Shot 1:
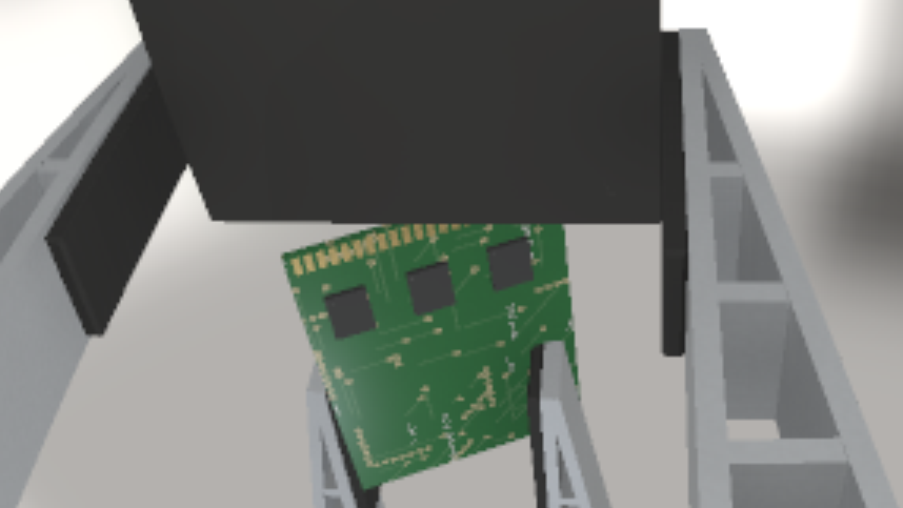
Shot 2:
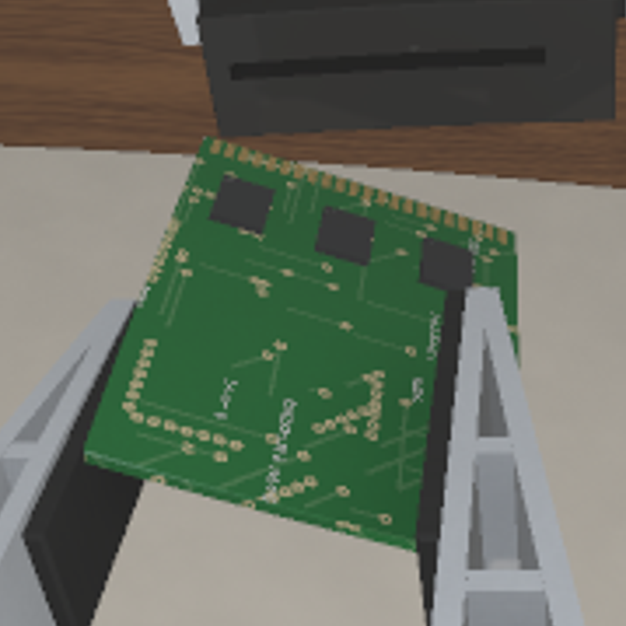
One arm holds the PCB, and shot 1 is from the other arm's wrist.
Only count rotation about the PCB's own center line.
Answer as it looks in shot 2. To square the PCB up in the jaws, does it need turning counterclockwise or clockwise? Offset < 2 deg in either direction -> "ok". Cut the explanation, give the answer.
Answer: Counterclockwise
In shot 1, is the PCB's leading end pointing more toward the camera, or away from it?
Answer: Toward
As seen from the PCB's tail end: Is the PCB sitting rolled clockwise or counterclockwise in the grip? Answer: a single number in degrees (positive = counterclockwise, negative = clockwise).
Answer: -24
